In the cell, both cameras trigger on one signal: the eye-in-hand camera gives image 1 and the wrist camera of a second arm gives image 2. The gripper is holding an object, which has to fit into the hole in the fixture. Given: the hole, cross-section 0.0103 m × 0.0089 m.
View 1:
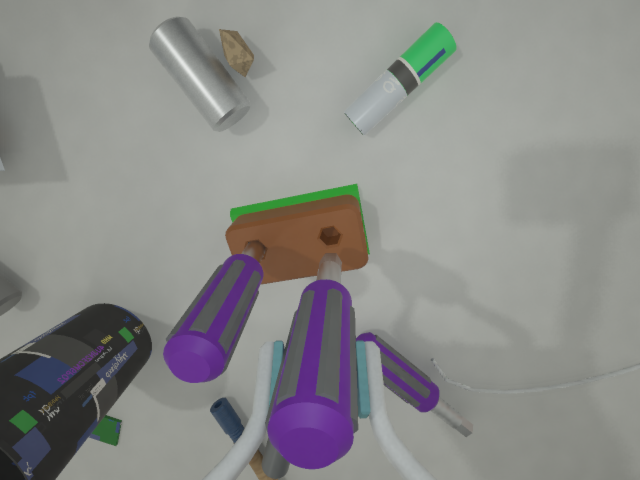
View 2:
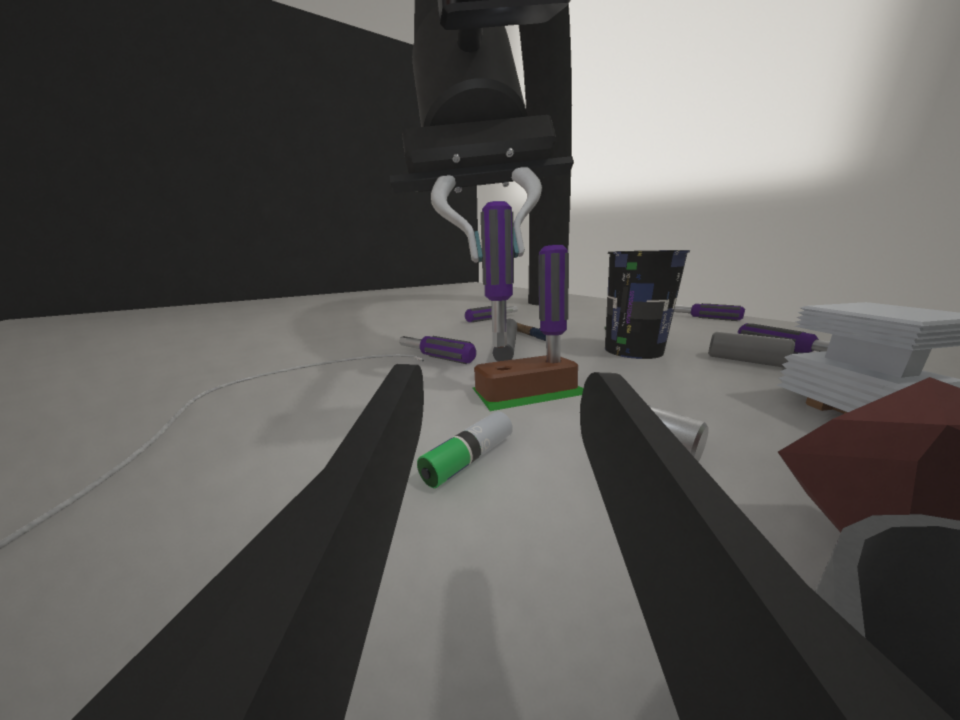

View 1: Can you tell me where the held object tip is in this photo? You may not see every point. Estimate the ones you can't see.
(330, 261)

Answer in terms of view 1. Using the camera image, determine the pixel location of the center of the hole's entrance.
(330, 237)

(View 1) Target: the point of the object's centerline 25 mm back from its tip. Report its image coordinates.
(327, 290)

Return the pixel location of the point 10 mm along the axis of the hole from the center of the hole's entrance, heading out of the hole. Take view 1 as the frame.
(329, 246)

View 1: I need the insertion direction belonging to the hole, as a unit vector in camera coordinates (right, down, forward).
[0.07, -0.41, 0.91]

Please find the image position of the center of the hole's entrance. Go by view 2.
(503, 367)

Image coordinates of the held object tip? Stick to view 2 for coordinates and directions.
(499, 346)

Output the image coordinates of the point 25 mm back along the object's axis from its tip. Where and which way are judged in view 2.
(499, 308)

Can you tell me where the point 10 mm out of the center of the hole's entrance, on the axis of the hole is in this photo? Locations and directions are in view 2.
(502, 353)

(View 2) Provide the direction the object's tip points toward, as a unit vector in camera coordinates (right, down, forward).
[0.04, 0.96, 0.27]

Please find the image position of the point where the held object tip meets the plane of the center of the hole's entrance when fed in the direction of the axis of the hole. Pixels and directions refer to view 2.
(500, 366)

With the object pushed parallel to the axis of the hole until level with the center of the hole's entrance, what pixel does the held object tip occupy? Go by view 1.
(332, 247)

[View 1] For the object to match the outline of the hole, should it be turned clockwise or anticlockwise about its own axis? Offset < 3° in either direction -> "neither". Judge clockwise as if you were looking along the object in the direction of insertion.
anticlockwise

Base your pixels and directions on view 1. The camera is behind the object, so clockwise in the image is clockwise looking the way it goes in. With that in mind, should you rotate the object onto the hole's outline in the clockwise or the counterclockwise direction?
Rotate it in the counterclockwise direction.

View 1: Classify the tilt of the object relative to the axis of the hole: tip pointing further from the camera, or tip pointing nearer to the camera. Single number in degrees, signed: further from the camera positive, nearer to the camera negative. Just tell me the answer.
2

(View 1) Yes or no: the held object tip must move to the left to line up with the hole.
yes

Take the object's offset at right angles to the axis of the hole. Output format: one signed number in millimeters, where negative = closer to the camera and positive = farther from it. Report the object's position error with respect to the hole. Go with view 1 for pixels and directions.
5.3

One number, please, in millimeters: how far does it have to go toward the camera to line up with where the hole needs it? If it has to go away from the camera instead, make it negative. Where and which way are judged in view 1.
+5.3 mm

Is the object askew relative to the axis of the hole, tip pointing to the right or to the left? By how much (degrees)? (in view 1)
right, 1°

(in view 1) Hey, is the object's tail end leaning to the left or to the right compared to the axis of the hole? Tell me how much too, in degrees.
left, 1°
